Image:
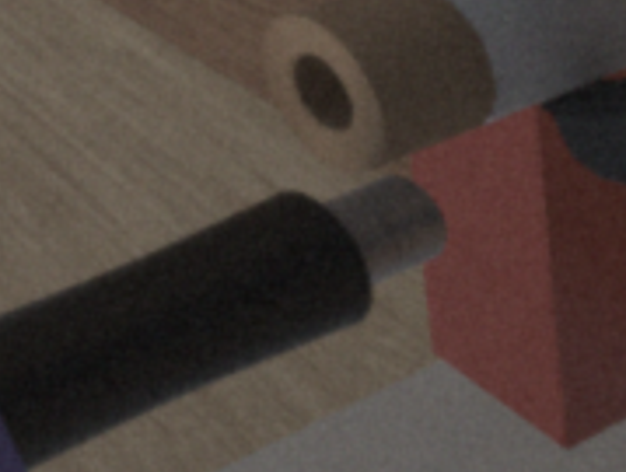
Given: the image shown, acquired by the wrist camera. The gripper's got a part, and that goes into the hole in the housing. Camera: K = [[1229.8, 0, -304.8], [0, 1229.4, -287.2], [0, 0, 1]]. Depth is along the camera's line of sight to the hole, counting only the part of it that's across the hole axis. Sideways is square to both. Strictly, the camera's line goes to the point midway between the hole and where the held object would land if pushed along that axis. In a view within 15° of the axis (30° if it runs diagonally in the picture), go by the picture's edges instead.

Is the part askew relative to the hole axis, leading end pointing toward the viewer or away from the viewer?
away
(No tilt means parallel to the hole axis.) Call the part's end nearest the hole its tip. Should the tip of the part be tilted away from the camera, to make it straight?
No
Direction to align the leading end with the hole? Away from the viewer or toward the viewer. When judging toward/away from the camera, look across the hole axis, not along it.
away
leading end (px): [411, 214]
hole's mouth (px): [319, 93]
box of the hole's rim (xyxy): [290, 54, 350, 132]
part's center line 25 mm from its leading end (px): [76, 361]
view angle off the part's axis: 48°
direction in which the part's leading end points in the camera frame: [0.92, -0.17, 0.35]
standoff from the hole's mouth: 0.4 mm
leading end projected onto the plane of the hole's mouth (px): [416, 212]
